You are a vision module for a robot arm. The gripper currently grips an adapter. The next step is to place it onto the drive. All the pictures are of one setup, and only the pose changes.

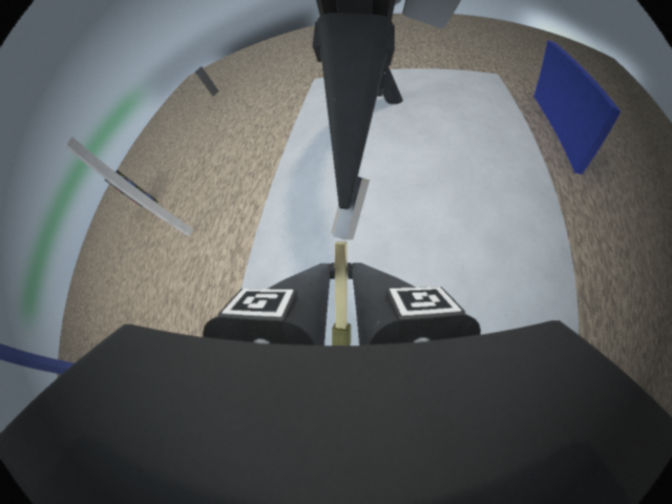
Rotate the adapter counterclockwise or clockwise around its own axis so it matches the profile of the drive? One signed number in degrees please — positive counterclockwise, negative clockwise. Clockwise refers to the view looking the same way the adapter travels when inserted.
-29
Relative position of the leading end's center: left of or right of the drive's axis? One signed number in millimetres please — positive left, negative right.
-0.5
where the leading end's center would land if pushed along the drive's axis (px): (341, 241)

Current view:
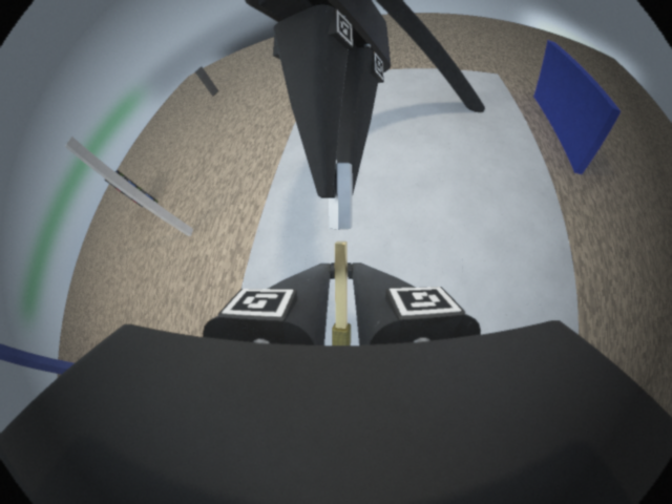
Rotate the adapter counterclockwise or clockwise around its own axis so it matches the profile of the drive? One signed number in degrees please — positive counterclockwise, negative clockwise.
0
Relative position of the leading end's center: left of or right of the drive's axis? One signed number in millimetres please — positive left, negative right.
-0.1
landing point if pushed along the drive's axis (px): (341, 241)

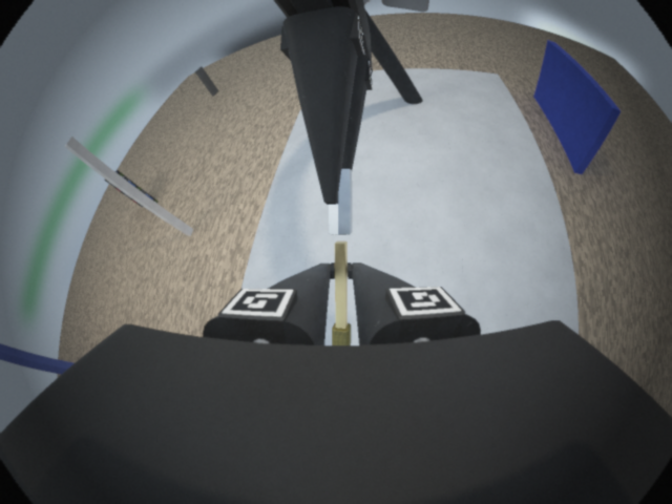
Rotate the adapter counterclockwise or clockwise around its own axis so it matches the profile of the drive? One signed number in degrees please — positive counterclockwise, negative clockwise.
0
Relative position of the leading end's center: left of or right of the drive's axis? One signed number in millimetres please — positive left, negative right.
0.0
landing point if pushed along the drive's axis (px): (340, 241)

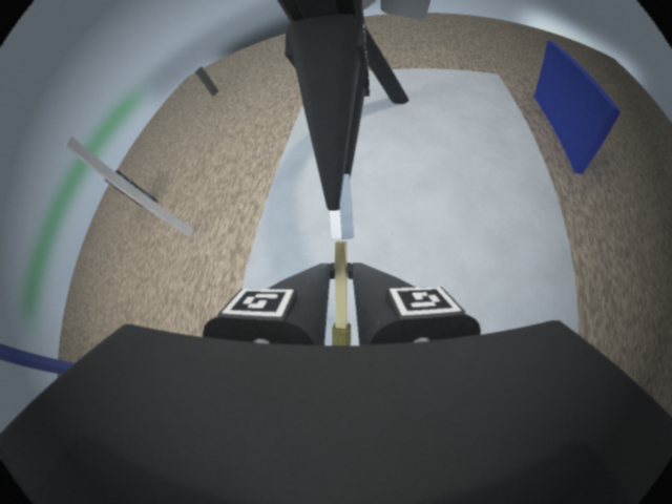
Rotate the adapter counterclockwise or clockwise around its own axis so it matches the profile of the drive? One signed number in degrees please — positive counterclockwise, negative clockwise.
-4
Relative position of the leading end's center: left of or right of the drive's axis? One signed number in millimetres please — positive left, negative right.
-1.3
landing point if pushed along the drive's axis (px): (343, 242)

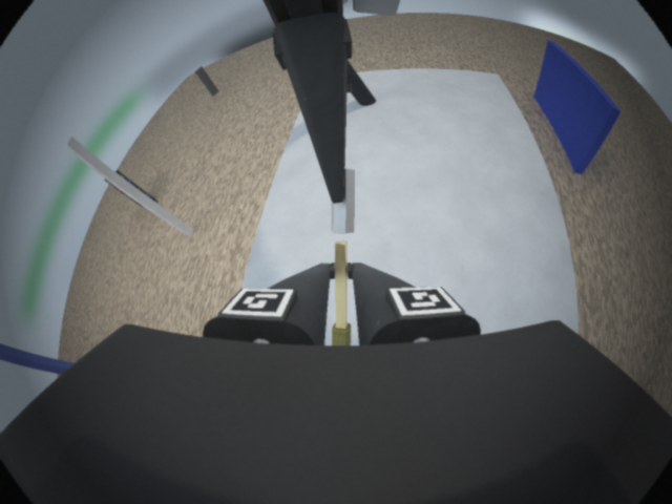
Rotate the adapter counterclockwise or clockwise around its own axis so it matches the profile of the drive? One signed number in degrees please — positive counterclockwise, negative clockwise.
-24
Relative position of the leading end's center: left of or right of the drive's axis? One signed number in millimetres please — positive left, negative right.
-1.0
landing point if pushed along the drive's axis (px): (342, 241)

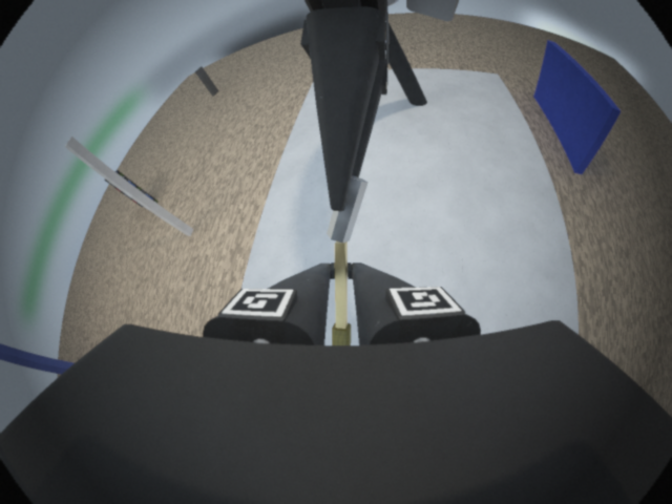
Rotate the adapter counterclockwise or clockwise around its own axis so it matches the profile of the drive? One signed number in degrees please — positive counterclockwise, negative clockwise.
24
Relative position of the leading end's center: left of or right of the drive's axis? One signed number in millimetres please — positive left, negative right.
1.6
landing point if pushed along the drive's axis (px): (338, 241)

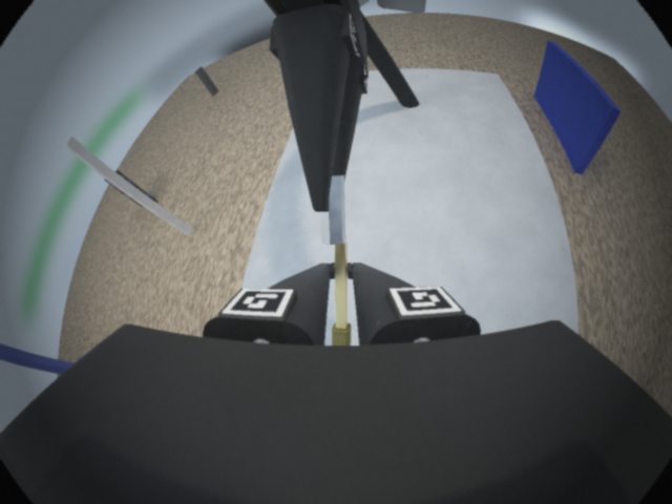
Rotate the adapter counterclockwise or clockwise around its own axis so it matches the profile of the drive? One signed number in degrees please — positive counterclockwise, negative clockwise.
3
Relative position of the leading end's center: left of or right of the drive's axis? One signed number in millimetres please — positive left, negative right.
3.9
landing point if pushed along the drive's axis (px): (333, 243)

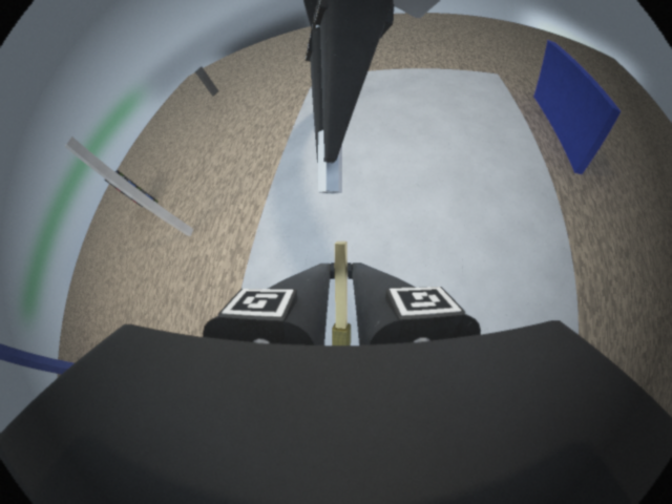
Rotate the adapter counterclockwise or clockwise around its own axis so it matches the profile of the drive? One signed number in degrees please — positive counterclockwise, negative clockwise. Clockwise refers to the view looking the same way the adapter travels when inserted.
5
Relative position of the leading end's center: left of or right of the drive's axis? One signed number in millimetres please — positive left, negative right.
5.5
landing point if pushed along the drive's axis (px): (331, 241)
